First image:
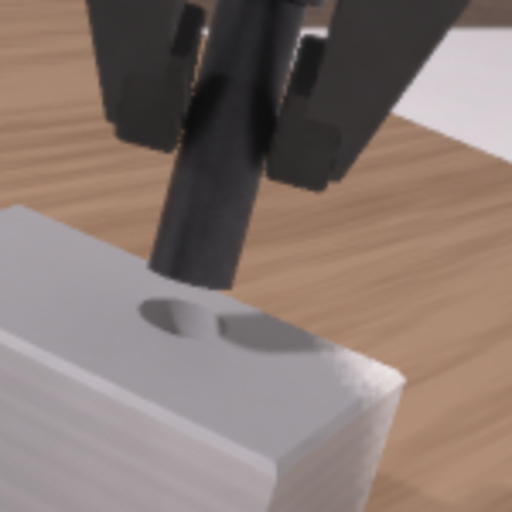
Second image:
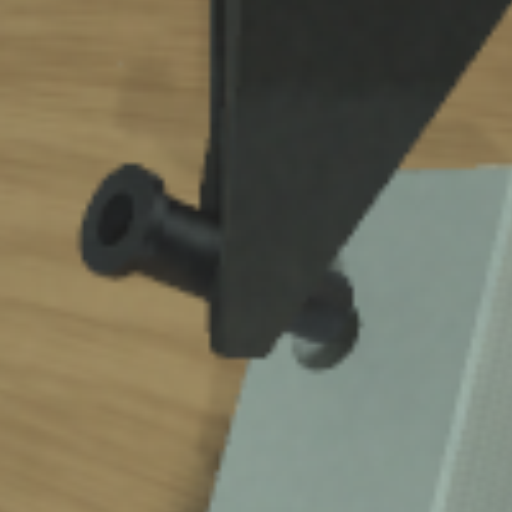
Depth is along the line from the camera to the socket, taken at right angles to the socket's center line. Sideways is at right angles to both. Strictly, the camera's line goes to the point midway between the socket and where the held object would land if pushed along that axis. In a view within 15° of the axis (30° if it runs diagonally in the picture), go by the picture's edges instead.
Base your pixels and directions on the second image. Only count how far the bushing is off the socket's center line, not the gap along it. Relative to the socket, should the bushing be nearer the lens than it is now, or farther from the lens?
Farther
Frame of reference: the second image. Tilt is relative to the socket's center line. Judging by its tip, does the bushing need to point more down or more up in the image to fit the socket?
down
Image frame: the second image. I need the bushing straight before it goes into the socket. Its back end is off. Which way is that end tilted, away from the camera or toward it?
Away from the camera.
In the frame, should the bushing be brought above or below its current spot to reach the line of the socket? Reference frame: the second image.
Below
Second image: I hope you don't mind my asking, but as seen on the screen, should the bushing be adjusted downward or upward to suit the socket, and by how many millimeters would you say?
Downward, 2.7 mm
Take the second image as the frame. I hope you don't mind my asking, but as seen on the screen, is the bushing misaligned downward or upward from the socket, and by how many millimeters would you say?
Upward, 2.7 mm
